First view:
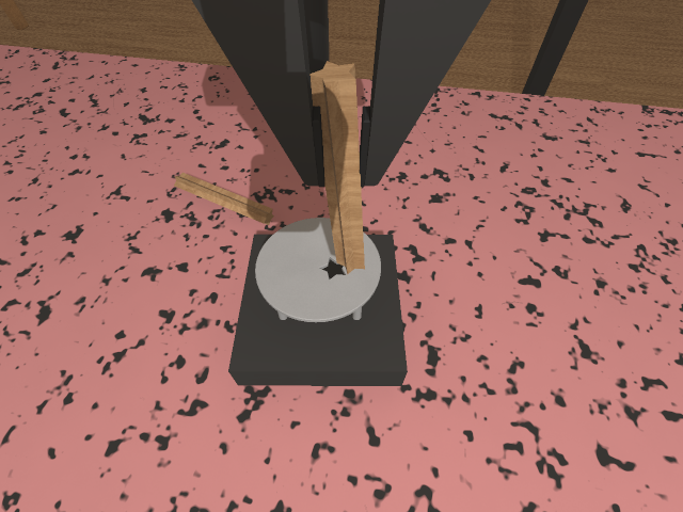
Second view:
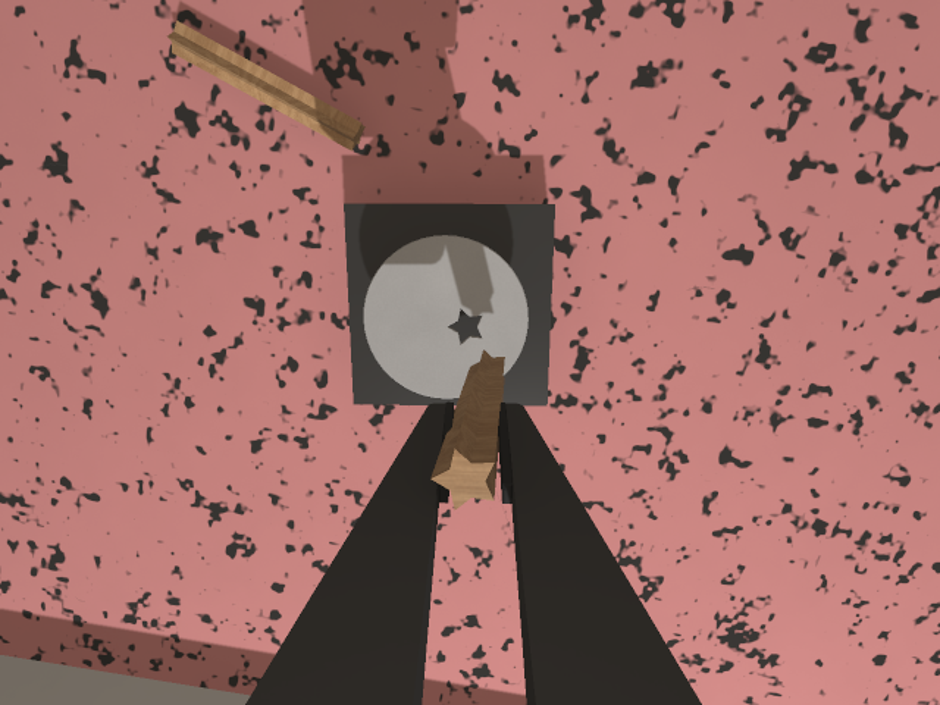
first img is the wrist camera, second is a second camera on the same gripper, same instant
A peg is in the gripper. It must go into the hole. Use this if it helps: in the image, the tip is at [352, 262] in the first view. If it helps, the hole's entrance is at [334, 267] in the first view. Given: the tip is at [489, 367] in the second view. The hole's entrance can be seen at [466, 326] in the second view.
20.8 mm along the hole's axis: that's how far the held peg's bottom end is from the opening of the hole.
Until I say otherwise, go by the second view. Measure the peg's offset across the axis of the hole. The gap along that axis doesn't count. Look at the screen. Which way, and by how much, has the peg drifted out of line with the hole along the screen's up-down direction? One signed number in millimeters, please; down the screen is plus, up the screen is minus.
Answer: +12 mm
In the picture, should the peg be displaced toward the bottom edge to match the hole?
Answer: No
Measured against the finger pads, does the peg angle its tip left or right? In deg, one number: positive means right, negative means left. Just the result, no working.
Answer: 4
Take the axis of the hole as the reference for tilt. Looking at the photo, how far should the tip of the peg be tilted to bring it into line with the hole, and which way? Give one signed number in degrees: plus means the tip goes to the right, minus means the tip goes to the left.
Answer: -4°
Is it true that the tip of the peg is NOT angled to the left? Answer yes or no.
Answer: yes
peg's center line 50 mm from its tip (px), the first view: [344, 181]
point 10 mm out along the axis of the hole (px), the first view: [333, 256]
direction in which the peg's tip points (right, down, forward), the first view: [0.08, 0.59, 0.80]
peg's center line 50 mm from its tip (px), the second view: [479, 413]
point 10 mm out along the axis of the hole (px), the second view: [466, 331]
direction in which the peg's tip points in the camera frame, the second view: [0.09, -0.23, 0.97]
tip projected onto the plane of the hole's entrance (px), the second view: [488, 354]
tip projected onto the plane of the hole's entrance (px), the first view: [351, 286]
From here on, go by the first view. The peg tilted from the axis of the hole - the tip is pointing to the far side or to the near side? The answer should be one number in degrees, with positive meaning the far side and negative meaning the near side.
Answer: 0
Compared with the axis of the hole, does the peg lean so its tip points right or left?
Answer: right
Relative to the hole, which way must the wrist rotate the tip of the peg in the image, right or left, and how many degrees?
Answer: Left, 4 degrees
